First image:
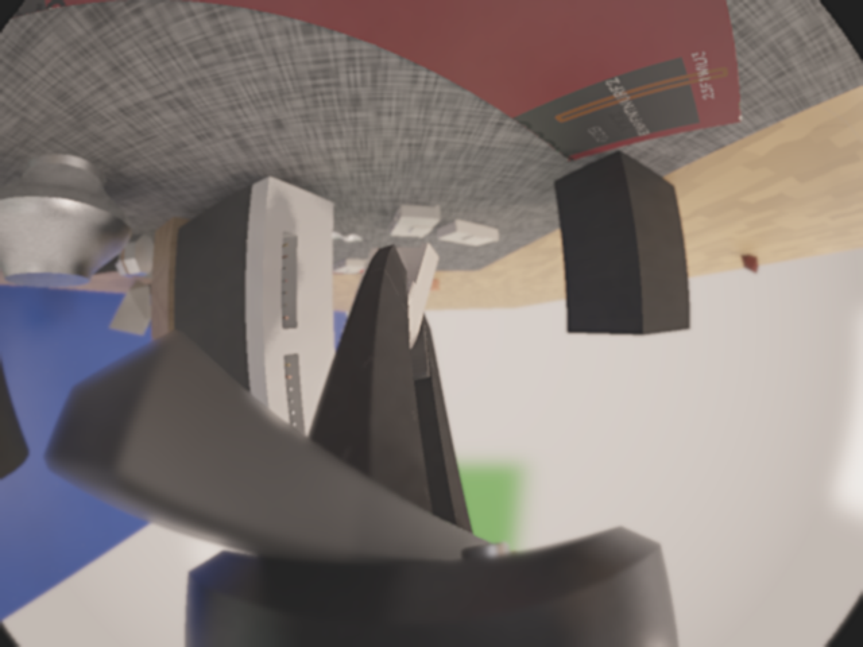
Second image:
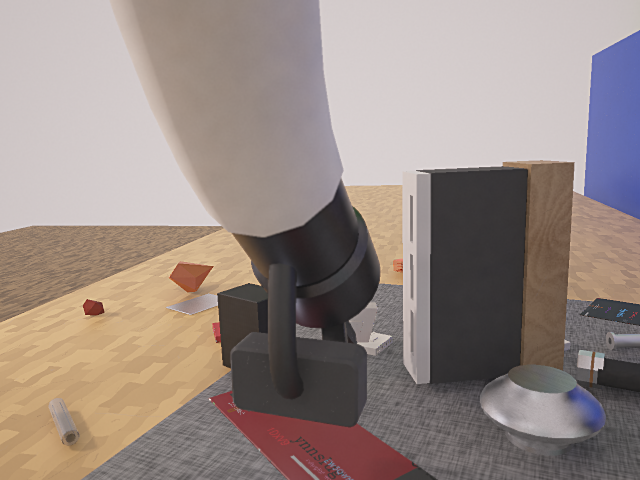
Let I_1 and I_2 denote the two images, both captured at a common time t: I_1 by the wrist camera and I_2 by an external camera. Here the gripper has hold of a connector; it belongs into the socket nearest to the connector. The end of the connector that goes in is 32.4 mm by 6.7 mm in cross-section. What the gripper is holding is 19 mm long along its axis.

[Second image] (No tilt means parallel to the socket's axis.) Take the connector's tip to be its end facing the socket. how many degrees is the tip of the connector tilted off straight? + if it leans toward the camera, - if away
-7°

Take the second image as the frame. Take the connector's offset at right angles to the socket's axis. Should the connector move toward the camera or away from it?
away

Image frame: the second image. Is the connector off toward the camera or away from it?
toward

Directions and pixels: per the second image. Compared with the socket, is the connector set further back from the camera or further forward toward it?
Further forward

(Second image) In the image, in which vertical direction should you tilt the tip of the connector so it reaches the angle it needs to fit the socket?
Up

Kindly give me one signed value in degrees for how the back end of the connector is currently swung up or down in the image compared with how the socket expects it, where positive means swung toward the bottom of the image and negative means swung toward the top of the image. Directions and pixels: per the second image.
-5°

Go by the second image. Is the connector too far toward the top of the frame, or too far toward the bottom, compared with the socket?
Too far toward the top

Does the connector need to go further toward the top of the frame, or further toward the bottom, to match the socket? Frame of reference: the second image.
Further toward the bottom

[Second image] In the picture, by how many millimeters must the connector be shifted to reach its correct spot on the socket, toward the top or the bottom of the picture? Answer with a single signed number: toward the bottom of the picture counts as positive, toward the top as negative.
+9.0 mm
